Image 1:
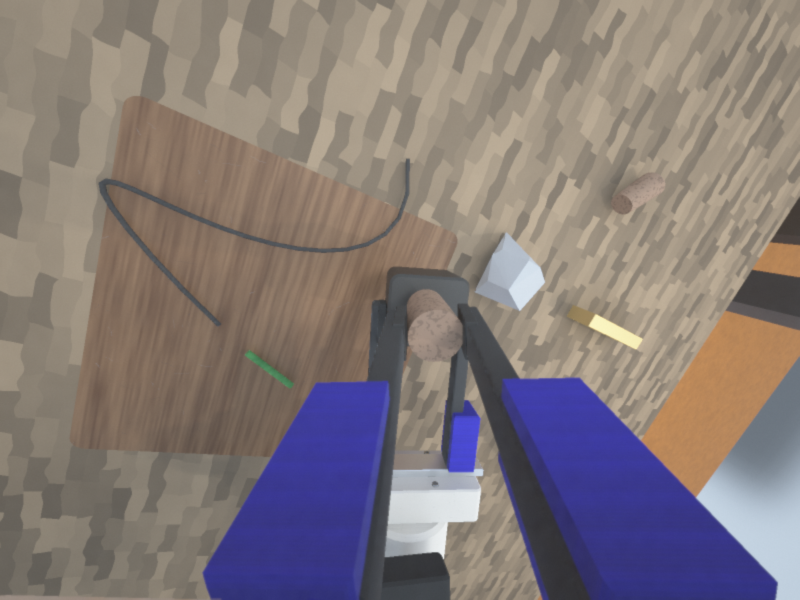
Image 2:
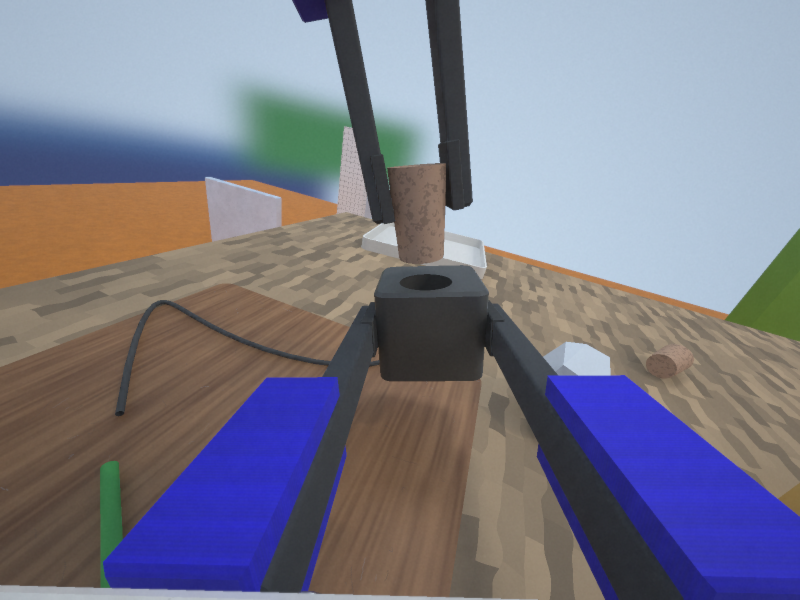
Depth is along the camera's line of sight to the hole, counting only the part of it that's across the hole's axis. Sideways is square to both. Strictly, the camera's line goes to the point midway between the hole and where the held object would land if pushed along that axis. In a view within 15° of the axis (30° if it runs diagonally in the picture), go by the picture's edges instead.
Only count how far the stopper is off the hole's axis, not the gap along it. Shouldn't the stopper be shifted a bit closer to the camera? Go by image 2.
Yes
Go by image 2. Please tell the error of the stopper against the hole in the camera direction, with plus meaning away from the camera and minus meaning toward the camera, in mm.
+12.7 mm
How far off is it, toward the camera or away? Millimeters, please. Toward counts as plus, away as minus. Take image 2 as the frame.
-12.7 mm
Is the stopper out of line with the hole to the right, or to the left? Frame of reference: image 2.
left
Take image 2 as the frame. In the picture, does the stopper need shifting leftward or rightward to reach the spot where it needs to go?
It needs shifting rightward.
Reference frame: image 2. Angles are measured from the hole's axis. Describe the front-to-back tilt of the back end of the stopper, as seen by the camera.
Leaning toward the camera
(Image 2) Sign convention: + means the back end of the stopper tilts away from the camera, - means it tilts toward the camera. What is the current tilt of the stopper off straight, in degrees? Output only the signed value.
-5
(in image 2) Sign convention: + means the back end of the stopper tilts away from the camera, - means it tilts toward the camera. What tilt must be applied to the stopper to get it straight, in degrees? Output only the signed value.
+5
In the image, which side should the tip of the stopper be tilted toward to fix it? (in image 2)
Left
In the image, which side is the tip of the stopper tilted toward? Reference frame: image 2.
Right
